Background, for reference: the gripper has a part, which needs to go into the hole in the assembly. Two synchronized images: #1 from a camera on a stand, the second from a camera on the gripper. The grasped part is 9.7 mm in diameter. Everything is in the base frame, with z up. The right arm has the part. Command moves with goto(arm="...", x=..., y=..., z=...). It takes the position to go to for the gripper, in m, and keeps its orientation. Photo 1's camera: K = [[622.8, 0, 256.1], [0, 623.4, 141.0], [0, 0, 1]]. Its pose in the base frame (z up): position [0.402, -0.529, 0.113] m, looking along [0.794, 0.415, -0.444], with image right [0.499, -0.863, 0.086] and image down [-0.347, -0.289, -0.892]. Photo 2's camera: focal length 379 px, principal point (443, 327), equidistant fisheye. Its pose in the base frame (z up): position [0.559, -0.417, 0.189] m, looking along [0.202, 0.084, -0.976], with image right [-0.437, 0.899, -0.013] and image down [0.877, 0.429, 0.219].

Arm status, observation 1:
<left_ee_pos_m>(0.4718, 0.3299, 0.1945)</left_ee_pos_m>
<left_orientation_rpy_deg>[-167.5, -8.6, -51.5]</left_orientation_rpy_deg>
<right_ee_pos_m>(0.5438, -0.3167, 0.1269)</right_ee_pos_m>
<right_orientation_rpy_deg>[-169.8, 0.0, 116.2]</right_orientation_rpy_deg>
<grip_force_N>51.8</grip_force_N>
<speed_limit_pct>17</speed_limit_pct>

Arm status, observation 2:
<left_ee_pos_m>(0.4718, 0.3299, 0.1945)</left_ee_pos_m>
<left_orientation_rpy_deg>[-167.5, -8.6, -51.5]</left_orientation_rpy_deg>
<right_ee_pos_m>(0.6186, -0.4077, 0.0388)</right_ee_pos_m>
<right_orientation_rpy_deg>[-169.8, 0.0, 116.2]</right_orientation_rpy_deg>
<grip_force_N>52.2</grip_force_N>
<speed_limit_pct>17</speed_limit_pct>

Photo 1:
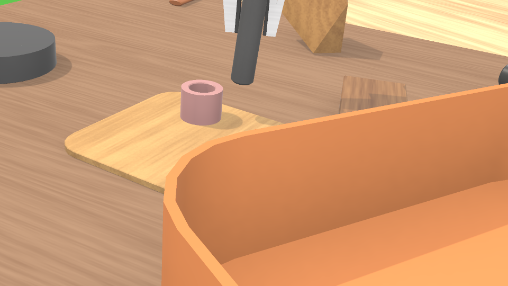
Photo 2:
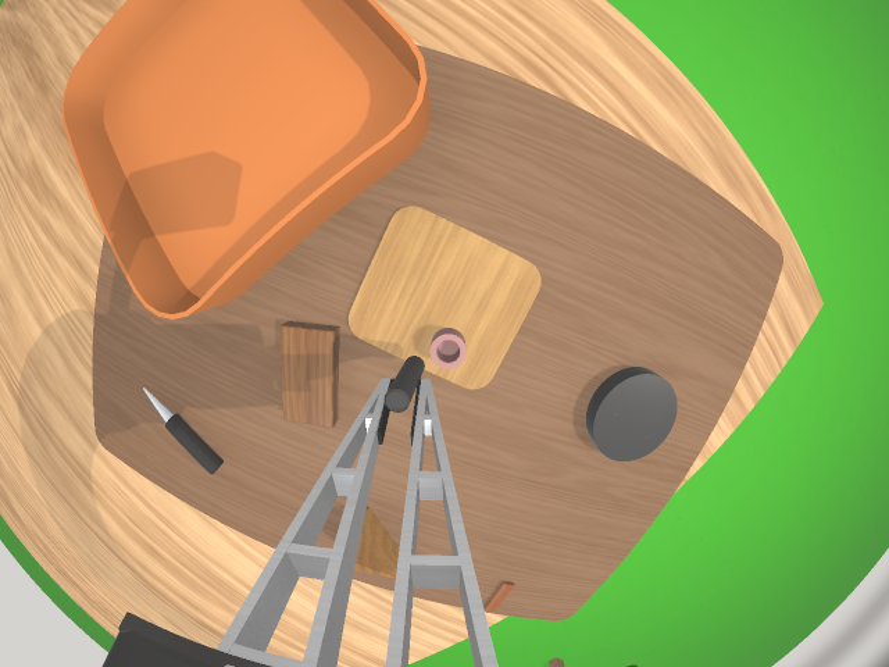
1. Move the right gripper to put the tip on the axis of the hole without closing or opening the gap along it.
goto(arm="right", x=0.6063, y=-0.3961, z=0.0388)

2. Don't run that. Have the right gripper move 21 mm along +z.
goto(arm="right", x=0.6186, y=-0.4077, z=0.0598)
